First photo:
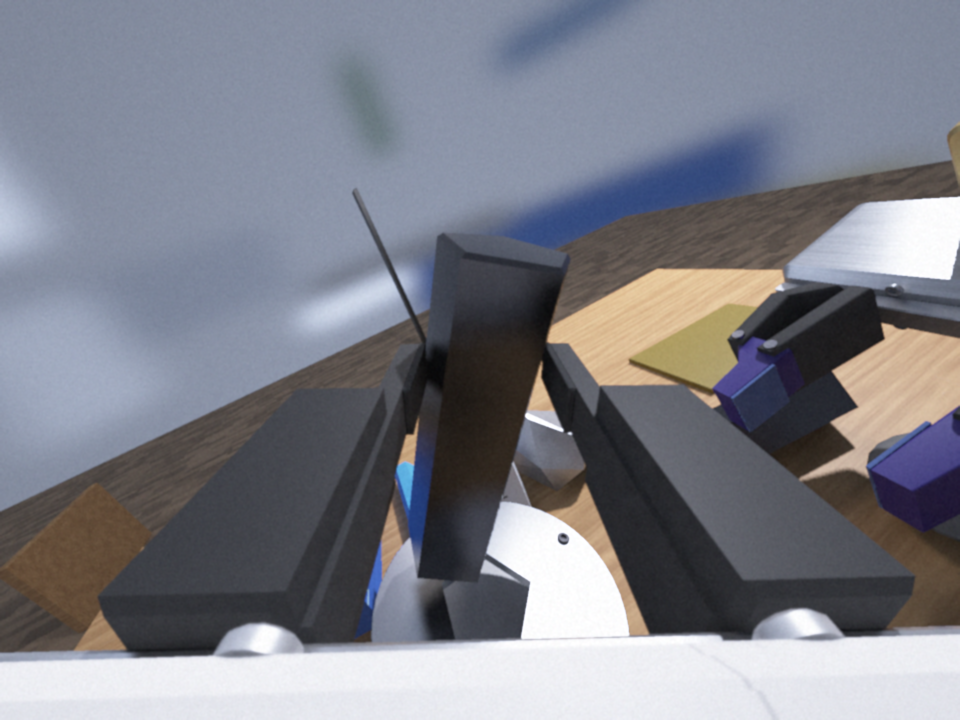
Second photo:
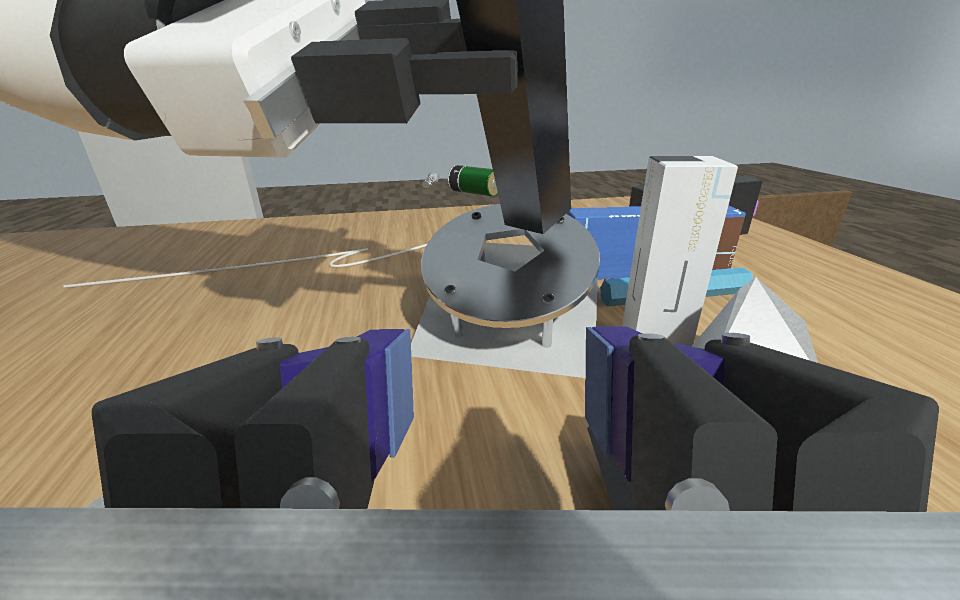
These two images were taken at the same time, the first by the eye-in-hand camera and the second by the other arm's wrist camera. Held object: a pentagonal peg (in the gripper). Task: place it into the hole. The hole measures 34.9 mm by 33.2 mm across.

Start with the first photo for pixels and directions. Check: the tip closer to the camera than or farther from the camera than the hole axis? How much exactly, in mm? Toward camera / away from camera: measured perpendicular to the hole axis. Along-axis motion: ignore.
12.5 mm farther

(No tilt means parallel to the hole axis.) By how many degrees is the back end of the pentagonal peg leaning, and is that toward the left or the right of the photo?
9°, toward the right.

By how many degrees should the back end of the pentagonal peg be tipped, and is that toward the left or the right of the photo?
9°, toward the left.

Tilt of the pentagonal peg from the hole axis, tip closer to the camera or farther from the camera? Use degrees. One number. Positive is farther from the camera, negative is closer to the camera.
5

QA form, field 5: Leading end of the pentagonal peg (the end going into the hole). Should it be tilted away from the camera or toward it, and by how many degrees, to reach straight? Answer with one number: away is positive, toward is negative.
-5°
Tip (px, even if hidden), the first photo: (449, 543)
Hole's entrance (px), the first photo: (487, 597)
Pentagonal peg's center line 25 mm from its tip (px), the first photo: (458, 499)
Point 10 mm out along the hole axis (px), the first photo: (487, 579)
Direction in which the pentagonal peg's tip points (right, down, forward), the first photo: [-0.16, 0.87, 0.47]
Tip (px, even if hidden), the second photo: (535, 211)
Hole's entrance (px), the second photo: (509, 248)
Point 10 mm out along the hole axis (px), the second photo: (508, 232)
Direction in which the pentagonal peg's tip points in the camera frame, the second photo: [0.20, 0.56, 0.80]
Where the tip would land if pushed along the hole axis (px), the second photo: (535, 232)
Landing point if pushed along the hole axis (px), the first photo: (450, 567)

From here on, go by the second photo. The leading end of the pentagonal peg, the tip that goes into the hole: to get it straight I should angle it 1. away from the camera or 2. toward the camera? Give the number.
2

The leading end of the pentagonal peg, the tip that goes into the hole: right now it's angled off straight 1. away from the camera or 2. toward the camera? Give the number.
1
